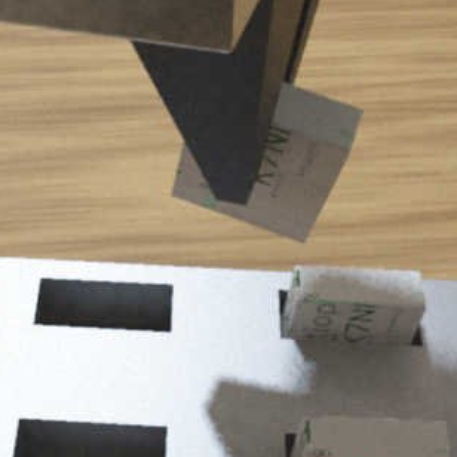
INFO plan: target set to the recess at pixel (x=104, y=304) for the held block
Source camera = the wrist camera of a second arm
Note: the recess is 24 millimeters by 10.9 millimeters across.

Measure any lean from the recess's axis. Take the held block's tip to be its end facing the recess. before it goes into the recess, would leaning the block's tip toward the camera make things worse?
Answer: no
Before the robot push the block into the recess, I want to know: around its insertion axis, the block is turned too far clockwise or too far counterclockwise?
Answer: Too far clockwise
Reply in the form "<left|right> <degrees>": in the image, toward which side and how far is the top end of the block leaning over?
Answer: right 6.3
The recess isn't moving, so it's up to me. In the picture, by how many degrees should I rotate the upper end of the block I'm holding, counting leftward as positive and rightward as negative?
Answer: 6.3°
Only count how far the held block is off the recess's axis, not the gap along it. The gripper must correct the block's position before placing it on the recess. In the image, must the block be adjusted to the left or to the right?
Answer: To the left
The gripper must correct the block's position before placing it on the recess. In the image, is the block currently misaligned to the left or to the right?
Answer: To the right
